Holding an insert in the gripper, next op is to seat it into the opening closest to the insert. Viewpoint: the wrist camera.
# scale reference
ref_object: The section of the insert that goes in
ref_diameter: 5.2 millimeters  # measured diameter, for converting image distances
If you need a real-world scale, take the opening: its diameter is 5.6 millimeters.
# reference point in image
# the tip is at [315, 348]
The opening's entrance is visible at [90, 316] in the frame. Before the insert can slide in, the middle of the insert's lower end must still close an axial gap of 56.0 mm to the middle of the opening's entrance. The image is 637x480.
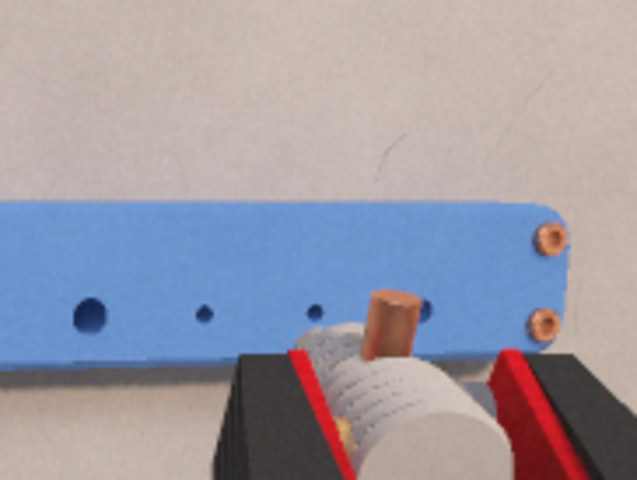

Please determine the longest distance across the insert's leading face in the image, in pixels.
48

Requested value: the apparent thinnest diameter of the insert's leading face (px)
41

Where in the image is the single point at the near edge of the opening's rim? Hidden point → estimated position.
[73, 313]

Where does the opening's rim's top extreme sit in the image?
[94, 298]

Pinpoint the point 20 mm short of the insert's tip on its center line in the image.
[377, 418]

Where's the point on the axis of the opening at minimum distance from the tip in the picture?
[307, 365]

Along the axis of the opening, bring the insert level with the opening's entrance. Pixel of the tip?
[96, 304]

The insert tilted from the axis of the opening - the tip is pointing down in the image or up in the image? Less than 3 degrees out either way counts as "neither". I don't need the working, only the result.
Up

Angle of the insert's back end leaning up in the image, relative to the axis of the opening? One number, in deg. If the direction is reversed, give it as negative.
-16

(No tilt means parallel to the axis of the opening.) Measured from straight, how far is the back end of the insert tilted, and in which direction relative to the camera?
11°, toward the camera
